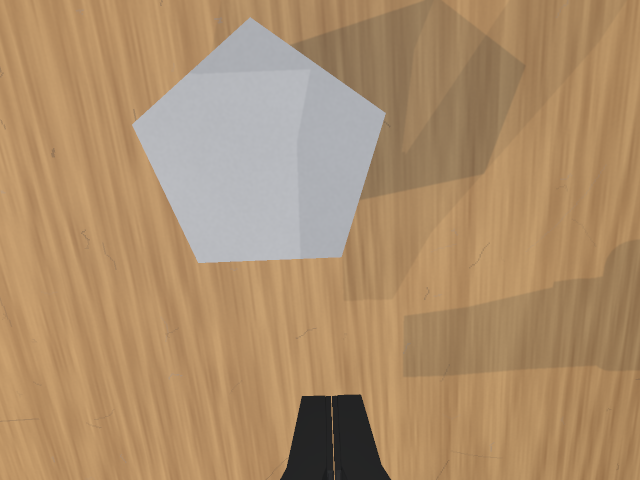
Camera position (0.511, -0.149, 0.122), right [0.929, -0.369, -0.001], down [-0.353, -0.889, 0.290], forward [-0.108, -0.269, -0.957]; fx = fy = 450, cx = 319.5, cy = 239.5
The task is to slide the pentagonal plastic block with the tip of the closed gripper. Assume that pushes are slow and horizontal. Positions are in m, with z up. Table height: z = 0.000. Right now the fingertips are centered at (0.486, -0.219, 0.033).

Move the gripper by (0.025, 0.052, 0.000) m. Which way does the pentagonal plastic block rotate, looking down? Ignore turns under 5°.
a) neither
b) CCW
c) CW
b
